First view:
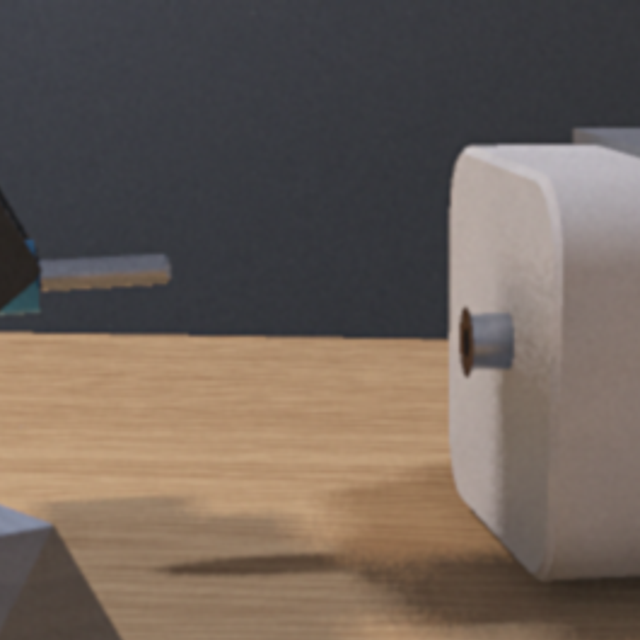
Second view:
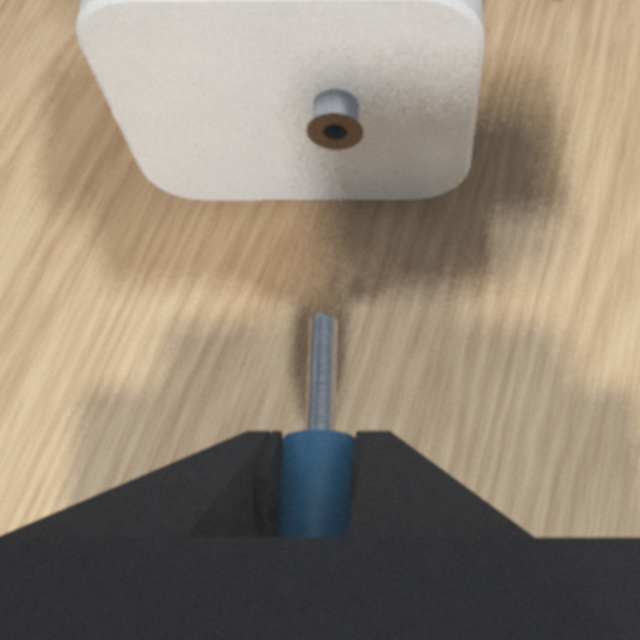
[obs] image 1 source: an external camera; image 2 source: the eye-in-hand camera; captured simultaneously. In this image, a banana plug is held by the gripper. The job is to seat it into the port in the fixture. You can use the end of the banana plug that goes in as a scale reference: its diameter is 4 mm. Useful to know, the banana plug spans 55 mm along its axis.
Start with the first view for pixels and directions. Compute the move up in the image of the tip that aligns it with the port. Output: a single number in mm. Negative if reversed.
-11.2
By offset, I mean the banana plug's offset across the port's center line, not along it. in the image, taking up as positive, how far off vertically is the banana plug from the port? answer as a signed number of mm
+11.2 mm
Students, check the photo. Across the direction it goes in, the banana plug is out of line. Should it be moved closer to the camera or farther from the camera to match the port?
Farther
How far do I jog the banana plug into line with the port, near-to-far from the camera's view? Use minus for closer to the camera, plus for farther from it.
+2.4 mm
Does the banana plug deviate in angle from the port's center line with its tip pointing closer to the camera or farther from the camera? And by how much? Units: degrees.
0°
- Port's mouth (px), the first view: (466, 342)
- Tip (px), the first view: (169, 268)
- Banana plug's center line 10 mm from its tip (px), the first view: (95, 272)
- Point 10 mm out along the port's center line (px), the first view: (397, 344)
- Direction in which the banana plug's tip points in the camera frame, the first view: [0.98, -0.08, 0.18]
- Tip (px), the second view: (323, 316)
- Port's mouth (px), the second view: (335, 131)
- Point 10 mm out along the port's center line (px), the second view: (333, 178)
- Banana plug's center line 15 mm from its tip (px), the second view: (320, 418)
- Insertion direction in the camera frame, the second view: [0.00, -0.90, 0.43]
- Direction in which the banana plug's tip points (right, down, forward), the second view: [0.00, -0.92, 0.39]
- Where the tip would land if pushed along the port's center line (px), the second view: (333, 87)
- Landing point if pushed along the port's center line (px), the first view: (468, 262)
